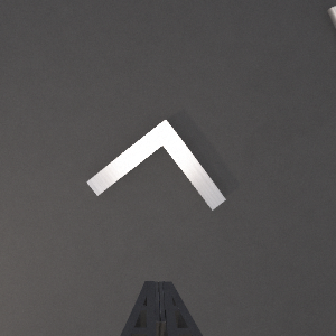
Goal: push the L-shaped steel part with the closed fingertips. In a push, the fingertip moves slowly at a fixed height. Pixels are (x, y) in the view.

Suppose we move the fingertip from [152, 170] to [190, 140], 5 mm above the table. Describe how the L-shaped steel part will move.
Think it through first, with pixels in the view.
In the view, it goes mostly right.
The center of mass is at [160, 164].
The push's line passes through the center of mass.
Pushing right, through the center of mass, slides it with almost no turn.
Answer: It slides along with almost no turn.
